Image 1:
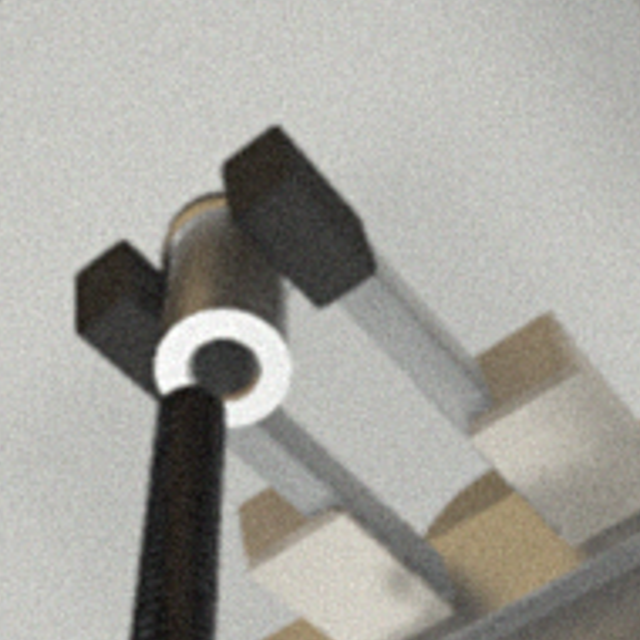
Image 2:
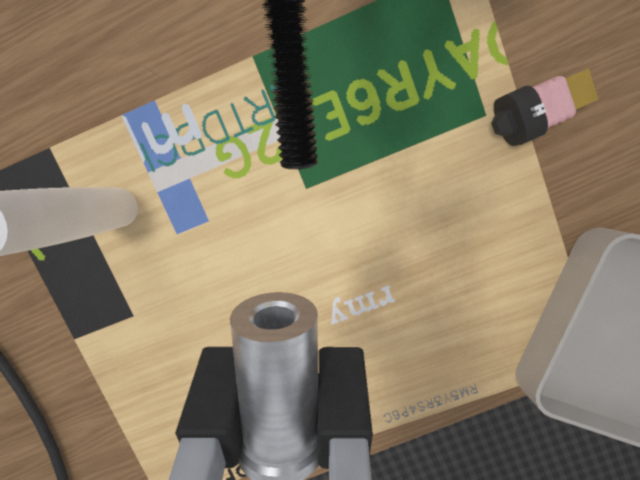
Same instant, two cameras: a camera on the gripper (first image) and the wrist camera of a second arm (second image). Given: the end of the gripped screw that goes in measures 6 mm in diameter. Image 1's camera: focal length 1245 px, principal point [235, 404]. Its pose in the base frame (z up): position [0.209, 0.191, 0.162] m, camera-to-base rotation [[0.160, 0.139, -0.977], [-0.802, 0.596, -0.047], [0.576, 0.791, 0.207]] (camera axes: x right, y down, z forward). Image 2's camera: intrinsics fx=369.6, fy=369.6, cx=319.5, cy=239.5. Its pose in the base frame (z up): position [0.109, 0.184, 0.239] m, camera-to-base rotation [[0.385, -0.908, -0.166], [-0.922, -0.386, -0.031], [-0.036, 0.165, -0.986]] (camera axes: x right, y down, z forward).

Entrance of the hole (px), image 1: [223, 370]
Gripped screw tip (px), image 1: [192, 410]
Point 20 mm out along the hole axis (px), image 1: [216, 485]
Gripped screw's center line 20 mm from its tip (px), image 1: [177, 586]
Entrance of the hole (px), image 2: [274, 314]
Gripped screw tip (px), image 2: [299, 164]
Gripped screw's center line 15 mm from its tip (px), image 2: [288, 55]
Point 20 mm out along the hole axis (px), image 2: [267, 188]
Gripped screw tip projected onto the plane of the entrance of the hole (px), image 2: [302, 288]
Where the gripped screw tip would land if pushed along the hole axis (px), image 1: [203, 292]
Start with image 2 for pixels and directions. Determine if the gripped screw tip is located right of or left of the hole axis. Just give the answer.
Right
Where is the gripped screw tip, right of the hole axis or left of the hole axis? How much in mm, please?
Right, 4.7 mm
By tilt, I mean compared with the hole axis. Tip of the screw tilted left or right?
Right
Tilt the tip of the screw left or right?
Left
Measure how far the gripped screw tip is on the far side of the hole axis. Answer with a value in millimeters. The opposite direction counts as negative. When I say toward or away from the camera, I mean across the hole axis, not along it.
7.5
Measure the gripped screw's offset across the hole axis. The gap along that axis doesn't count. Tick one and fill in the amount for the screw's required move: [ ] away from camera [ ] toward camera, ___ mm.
Toward camera, 7.5 mm
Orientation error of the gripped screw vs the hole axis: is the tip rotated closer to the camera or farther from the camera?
Farther
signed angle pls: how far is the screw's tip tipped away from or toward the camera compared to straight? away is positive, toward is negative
+4°
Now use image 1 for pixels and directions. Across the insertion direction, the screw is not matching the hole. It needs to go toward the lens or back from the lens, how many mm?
Back from the lens, 8.5 mm.
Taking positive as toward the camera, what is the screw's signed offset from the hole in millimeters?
+8.5 mm
